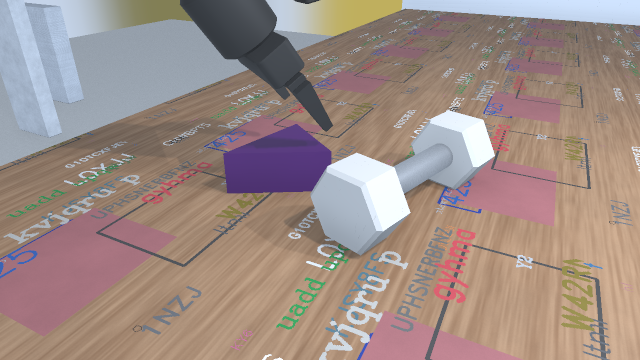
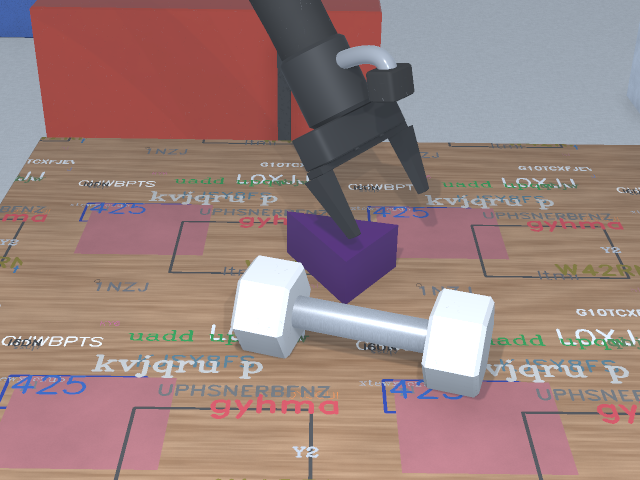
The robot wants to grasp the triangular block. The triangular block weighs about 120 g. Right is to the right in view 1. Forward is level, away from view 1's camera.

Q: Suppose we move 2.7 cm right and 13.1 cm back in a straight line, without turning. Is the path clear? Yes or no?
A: No
